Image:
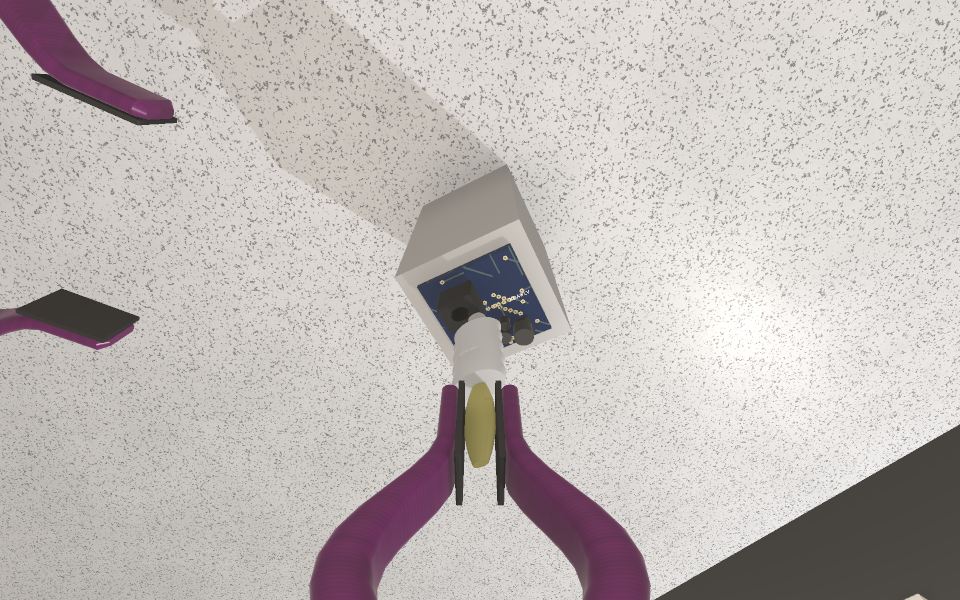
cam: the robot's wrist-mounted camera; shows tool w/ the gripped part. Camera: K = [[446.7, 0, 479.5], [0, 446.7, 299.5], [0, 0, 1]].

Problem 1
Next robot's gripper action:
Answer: Move the gripped part 6 mm to the left and 1 mm toward the viewer. Then slide it straight in.
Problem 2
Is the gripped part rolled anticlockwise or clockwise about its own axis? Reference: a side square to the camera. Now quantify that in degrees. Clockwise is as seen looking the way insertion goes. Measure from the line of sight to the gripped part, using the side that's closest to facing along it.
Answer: Anticlockwise, 26.4°
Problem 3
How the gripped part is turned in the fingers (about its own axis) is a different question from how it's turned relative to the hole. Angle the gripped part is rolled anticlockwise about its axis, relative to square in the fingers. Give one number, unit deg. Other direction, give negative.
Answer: 27.6
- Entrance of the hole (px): (460, 314)
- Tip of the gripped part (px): (477, 317)
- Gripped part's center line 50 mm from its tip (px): (479, 415)
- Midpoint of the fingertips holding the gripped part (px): (480, 403)
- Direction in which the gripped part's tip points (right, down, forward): [-0.02, -0.46, 0.89]
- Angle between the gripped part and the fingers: 1.5°
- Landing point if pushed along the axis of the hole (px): (477, 317)
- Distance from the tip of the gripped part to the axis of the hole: 6 mm
